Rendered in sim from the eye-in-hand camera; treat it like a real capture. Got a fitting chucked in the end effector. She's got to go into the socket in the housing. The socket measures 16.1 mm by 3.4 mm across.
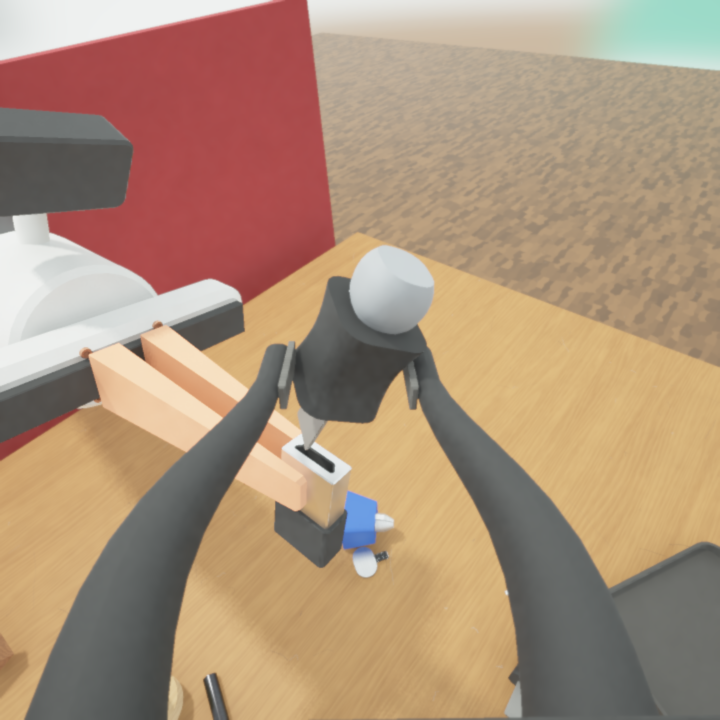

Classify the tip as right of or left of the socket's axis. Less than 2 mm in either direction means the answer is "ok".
left
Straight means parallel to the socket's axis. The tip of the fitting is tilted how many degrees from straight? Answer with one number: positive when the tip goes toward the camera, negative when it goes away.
-5°
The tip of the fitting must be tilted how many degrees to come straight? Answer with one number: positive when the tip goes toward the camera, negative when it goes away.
+5°
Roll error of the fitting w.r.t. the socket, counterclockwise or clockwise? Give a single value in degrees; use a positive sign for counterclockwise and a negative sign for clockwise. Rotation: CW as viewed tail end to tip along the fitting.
-35
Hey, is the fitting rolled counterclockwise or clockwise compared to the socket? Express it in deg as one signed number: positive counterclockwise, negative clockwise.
-35
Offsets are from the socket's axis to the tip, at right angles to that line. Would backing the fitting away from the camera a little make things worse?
Yes
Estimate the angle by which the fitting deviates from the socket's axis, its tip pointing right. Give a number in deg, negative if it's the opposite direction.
-18
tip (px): (304, 431)
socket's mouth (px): (316, 457)
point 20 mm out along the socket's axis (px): (321, 412)
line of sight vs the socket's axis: 43°
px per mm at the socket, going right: 3.0
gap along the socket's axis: 8.1 mm
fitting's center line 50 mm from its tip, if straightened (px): (316, 295)
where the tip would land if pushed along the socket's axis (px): (303, 449)
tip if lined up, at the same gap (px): (318, 439)
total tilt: 19°
